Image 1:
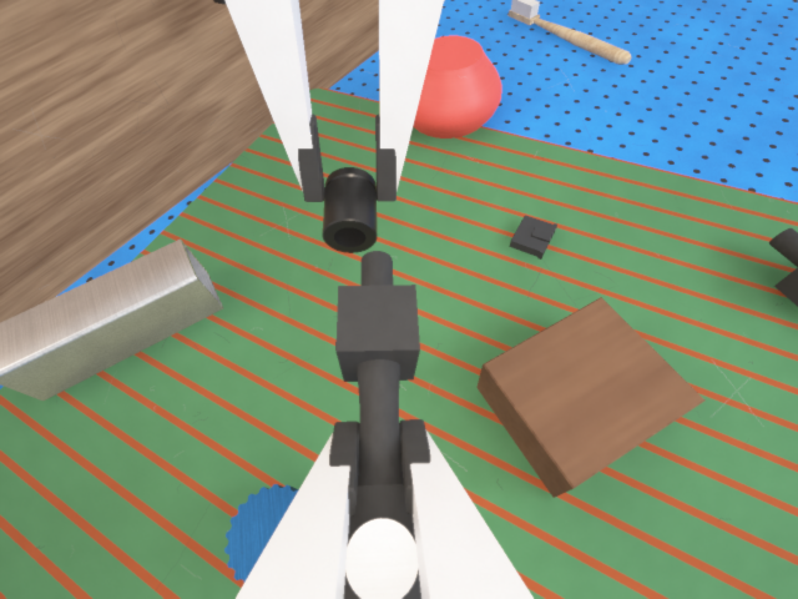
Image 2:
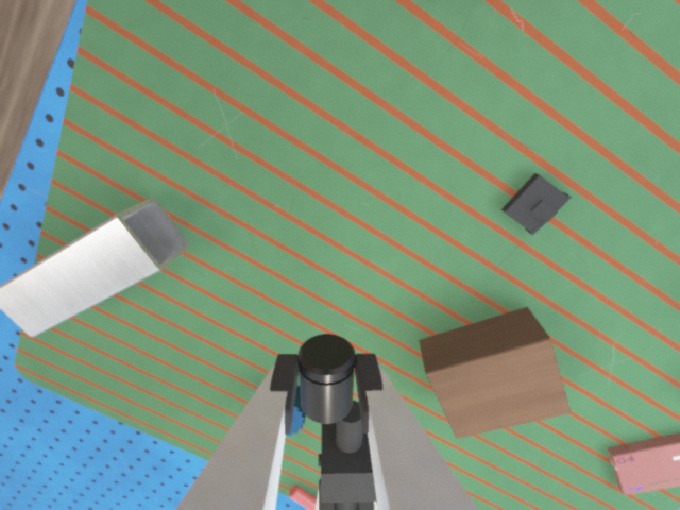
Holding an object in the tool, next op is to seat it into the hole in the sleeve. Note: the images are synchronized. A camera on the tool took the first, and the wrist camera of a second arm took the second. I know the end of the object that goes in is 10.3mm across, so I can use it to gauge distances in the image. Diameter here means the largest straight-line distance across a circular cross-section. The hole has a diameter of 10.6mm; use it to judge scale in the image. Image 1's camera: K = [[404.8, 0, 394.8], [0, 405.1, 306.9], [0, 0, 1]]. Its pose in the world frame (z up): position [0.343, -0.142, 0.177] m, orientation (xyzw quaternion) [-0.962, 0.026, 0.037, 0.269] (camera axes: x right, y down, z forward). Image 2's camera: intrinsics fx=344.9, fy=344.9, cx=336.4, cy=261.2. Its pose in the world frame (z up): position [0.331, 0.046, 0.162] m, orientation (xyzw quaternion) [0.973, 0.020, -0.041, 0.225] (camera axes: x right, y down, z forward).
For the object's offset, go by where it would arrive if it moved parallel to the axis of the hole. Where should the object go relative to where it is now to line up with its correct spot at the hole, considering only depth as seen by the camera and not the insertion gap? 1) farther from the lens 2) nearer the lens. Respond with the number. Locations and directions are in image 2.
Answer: 2
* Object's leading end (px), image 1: (376, 259)
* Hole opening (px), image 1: (349, 237)
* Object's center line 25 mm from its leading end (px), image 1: (377, 328)
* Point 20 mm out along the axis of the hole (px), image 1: (348, 289)
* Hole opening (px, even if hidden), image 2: (326, 401)
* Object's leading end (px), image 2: (350, 410)
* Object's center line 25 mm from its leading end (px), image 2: (348, 451)
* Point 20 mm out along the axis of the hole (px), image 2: (326, 436)
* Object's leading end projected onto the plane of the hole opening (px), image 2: (351, 396)
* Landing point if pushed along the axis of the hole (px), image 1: (376, 240)
